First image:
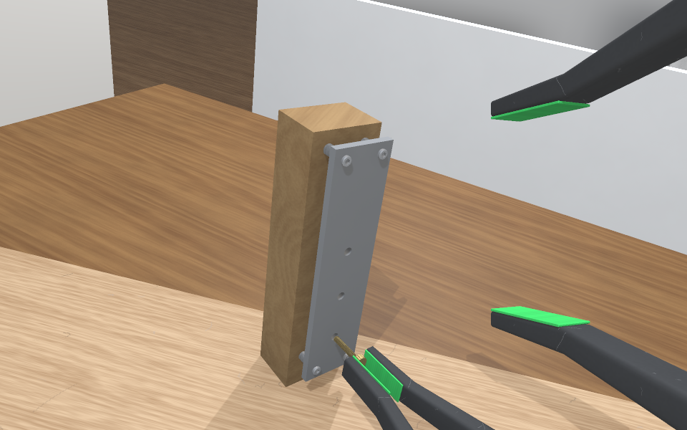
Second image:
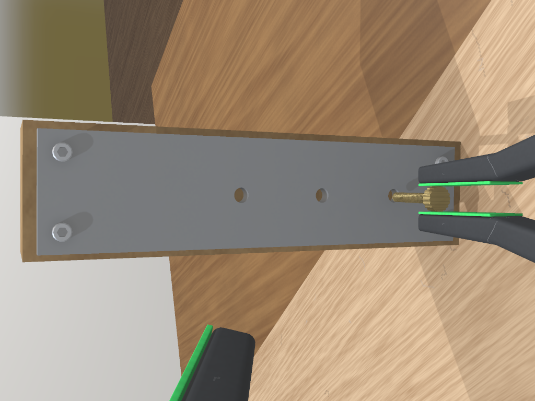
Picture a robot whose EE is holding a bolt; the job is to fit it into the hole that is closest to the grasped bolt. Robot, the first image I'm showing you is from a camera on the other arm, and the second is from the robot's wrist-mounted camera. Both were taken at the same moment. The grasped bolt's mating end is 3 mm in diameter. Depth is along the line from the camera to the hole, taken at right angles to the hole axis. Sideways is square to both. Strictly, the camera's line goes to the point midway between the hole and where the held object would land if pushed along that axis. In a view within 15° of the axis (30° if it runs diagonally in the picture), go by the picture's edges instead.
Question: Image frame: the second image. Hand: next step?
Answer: It's lined up and straight, so push it straight in.
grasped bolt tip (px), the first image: (335,338)
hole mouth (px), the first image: (334,336)
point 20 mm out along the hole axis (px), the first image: (359,362)
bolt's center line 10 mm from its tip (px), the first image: (348,351)
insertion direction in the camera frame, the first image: [-0.60, -0.46, 0.66]
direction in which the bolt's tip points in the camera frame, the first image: [-0.60, -0.46, 0.66]
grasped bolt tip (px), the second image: (396,197)
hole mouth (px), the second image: (393,195)
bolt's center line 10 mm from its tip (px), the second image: (416,198)
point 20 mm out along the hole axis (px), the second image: (437,197)
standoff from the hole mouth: 2 mm
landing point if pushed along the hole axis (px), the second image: (393,196)
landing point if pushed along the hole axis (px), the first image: (334,336)
